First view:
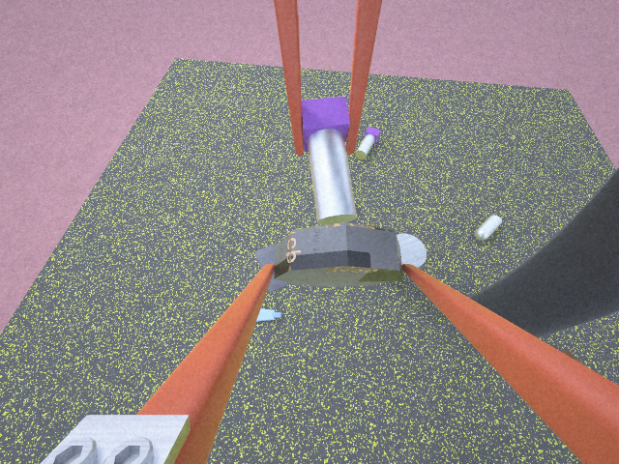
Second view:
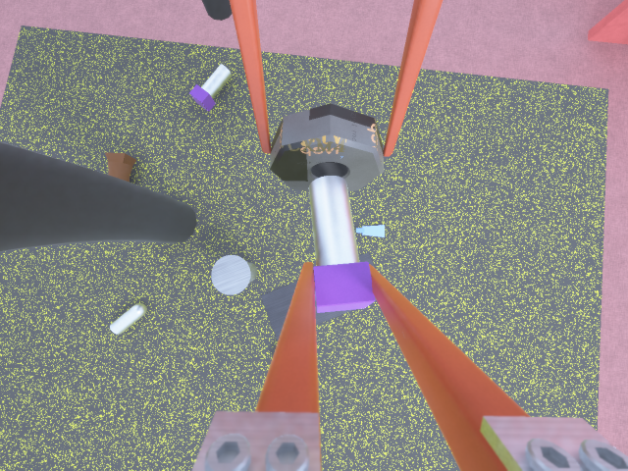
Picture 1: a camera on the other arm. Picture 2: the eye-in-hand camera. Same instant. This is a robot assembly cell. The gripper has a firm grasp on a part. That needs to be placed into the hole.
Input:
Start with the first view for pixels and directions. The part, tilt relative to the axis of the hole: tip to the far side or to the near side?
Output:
Far side
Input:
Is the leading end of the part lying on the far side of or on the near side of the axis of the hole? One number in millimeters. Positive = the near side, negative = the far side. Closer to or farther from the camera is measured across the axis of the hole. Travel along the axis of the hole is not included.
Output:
4.9
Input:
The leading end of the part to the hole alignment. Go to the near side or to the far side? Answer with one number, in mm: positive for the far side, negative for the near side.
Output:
4.9
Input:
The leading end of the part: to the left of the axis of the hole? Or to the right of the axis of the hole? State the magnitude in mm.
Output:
Right, 1.7 mm
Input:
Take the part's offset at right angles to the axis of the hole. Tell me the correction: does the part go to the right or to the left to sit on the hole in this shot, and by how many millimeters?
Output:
To the left, 1.7 millimeters
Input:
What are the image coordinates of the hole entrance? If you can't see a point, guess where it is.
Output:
[334, 242]
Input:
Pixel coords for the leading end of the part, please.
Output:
[336, 220]
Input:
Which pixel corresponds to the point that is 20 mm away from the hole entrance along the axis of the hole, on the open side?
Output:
[333, 211]
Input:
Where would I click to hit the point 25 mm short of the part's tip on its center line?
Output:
[331, 179]
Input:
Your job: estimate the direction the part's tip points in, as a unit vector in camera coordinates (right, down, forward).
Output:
[0.12, 0.97, -0.20]
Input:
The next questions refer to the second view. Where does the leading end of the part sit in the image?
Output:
[327, 186]
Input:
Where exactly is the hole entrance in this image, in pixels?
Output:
[329, 172]
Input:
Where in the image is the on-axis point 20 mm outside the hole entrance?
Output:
[329, 202]
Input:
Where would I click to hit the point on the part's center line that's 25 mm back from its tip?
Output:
[332, 224]
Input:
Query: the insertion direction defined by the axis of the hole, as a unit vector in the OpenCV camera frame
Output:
[0.03, -0.97, 0.26]
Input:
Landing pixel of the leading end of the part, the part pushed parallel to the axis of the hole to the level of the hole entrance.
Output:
[328, 168]
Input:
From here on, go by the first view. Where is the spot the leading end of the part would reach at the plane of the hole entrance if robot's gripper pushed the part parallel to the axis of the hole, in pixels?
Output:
[337, 240]
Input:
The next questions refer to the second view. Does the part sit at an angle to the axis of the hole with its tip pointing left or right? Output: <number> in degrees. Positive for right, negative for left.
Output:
-7
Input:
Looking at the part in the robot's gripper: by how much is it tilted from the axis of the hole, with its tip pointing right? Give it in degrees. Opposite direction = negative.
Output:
-7
